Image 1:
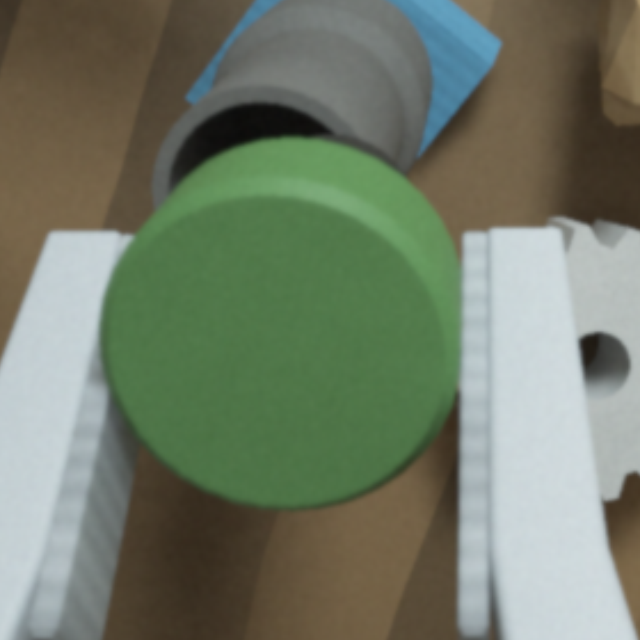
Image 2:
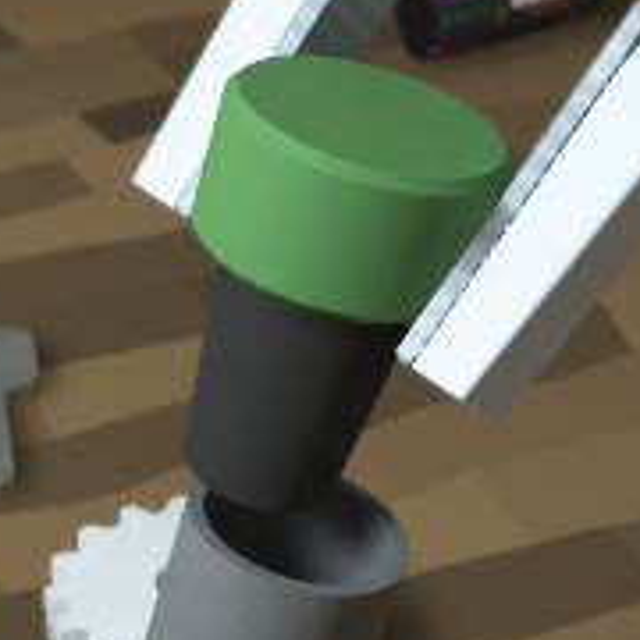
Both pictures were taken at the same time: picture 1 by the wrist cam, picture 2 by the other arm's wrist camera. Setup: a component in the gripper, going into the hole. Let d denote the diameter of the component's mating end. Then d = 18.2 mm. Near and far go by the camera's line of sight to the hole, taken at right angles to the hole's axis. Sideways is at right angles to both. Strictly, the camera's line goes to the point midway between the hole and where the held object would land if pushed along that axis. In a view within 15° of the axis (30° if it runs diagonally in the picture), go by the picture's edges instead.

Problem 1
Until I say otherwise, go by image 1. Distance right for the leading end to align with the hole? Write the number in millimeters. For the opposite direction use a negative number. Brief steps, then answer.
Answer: Leading end at (336, 212), hole at (266, 199)
Gap along the axis ≈ 1.9 mm
Pushed straight in, it lands at (338, 206)
Its miss has a component of 68.0 px right
Scale that way ≈ 10.41 px/mm
Offset = 68.0 / 10.41 = 6.5 mm
Final answer: -6.5

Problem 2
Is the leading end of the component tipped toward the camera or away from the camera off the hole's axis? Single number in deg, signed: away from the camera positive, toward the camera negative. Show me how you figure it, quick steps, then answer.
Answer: Leading end at (336, 212)
30 mm back along its center line: (289, 328)
If it were straight, that would be at (289, 328)
The difference has a component of 0.0 px away from the camera
At about 12.47 px/mm, that's 0.0 / 12.47 = 0.0 mm
Its back end leans asin(0.0 / 30) = 0° that way
Final answer: 0

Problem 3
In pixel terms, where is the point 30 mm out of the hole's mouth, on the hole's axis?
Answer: (199, 309)

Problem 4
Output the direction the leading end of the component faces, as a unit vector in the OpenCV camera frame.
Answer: [0.01, -0.36, 0.93]

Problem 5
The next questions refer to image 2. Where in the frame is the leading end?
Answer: (259, 466)

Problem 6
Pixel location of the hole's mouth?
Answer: (299, 523)

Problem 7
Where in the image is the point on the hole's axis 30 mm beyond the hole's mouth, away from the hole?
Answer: (399, 236)

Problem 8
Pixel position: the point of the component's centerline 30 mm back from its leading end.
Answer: (352, 177)

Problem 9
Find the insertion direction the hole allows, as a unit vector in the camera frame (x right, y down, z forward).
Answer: [-0.21, 0.74, 0.64]

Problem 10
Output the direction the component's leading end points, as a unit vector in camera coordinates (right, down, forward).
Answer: [-0.21, 0.74, 0.64]

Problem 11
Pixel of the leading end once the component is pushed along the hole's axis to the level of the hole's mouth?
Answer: (253, 483)
